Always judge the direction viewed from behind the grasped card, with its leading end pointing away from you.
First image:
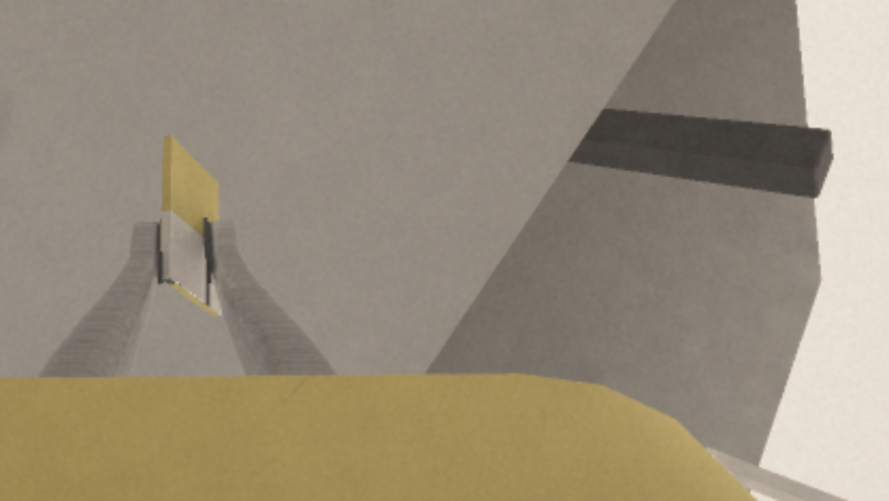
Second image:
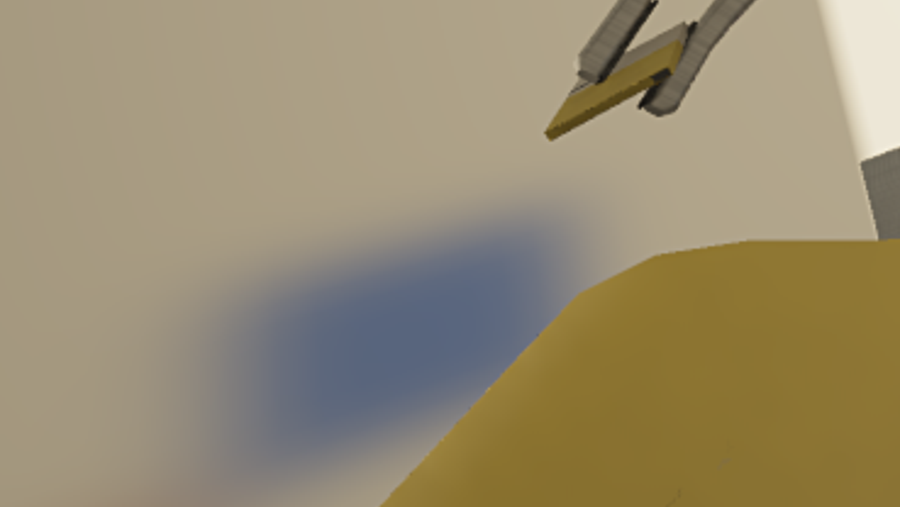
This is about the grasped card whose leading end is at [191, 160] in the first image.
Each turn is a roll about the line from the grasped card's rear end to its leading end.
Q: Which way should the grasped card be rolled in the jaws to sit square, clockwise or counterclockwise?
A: Clockwise
